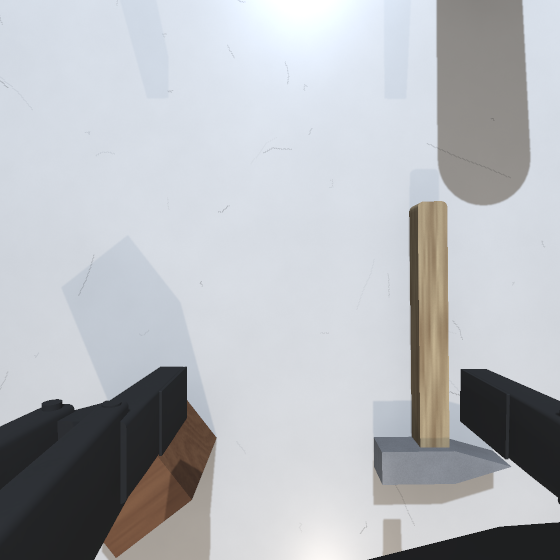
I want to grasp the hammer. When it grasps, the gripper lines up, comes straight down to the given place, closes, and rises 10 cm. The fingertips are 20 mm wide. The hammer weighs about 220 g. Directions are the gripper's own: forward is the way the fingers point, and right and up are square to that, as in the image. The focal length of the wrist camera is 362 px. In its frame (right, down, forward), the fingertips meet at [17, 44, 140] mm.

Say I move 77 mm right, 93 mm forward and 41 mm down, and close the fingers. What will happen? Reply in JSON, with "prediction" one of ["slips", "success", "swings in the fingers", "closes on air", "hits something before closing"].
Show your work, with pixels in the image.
Open fingertips: [344, 410] and [508, 411]
Their height above the table: 7 mm
Way in: clear.
The fingers overlap it by 8 mm from their tips.
Width at the pads: 18 mm
Once gripped, the pads press on it head-on.
Weight: about 220 g
Center of mass: [427, 443], 20 mm horizontally from the middle of where it's gripped
The pads can hold that.
Answer: {"prediction": "success"}

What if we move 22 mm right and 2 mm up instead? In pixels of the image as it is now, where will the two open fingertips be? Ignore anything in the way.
[243, 387] and [517, 390]

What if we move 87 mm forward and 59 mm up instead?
[224, 251] and [392, 252]

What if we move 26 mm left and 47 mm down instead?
[119, 512] and [389, 515]

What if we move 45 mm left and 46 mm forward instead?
[123, 362] and [328, 364]

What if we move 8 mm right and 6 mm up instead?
[207, 378] and [481, 380]

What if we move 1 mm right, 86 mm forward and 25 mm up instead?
[225, 306] and [394, 307]

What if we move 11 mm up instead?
[187, 365] and [460, 367]
